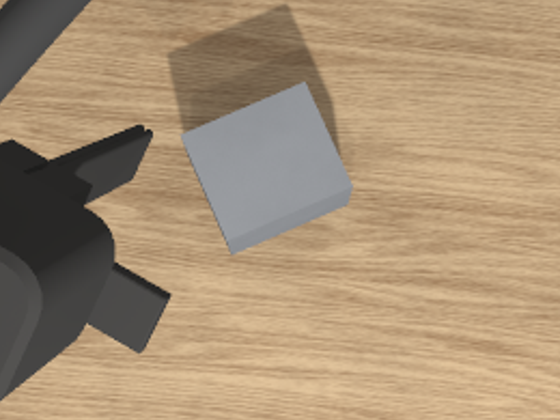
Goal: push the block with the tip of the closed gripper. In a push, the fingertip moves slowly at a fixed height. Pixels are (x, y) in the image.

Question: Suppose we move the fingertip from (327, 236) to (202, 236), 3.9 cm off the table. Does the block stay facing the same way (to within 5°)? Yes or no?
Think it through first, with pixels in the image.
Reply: In the image, it goes mostly left.
The center of mass is at (267, 171). Projected to the push's height, it's at (266, 164).
The push's line passes below the center of mass.
Pushing left, below the center of mass, turns it clockwise.
Answer: No
